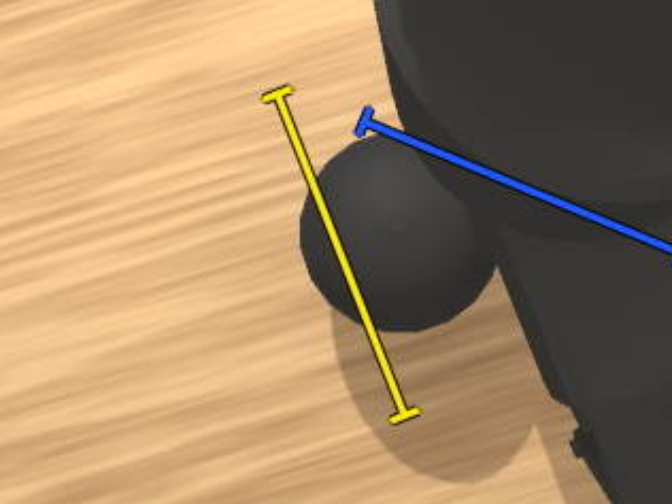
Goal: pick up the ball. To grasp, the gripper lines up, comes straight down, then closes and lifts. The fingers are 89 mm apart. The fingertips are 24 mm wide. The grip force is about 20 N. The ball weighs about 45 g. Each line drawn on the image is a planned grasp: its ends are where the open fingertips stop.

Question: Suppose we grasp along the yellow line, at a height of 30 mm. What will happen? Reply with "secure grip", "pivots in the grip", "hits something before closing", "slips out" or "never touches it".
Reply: secure grip
